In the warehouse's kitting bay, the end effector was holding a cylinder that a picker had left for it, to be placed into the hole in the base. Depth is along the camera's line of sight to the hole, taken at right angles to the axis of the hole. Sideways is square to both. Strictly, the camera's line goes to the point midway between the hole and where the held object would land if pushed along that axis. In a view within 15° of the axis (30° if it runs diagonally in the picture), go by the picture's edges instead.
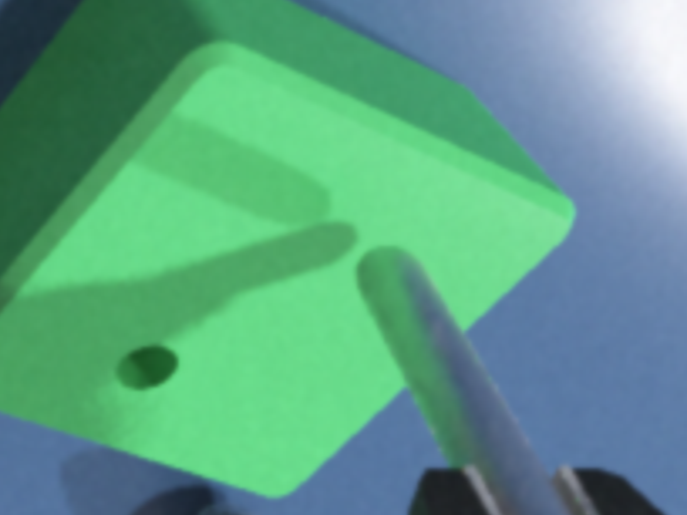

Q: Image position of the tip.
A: (378, 255)
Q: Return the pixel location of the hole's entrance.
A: (147, 368)
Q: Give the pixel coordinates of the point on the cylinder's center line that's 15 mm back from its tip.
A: (447, 380)
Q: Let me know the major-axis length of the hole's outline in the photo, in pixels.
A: 65
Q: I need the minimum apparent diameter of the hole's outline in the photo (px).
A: 42
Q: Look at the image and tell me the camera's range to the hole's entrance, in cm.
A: 14.9 cm
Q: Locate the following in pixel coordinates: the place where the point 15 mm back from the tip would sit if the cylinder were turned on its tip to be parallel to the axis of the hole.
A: (462, 380)
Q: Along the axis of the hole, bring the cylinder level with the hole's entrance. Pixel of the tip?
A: (362, 232)
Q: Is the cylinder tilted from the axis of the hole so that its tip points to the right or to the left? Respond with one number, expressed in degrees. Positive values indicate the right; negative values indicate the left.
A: 5
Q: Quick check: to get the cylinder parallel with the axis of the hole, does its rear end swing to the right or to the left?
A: right
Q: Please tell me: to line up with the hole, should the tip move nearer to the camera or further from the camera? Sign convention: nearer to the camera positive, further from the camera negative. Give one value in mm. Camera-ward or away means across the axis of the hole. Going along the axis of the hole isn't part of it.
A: -6.2
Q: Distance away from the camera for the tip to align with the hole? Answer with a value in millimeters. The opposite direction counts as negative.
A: 6.2
